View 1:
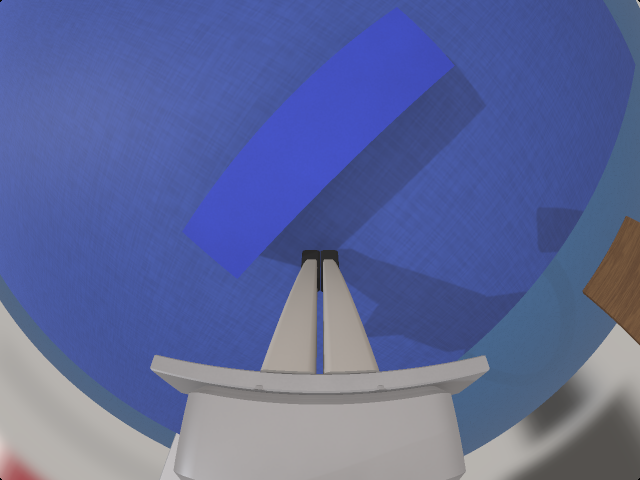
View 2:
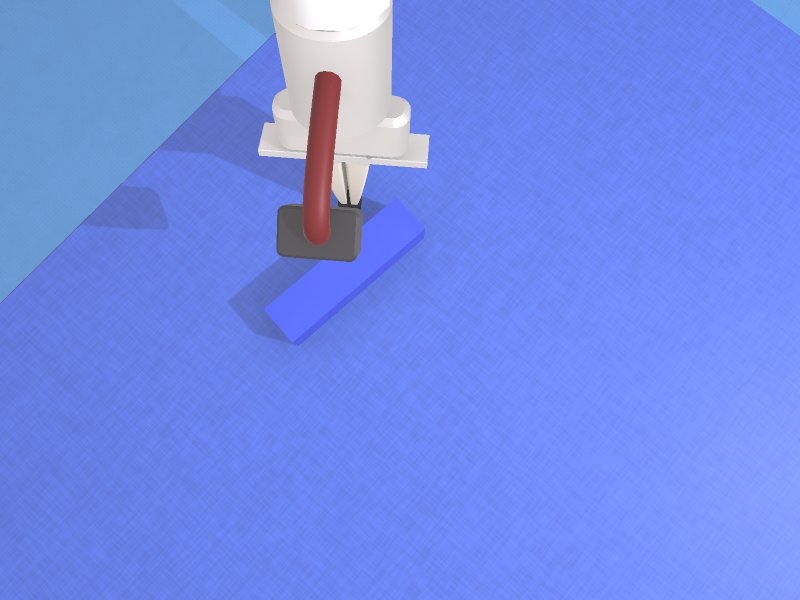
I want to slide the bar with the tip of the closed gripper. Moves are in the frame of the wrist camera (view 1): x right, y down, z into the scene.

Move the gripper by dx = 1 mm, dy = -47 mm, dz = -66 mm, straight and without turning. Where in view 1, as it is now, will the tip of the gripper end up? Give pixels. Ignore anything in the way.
(325, 84)

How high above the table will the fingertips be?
49 mm

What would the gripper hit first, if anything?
The bar
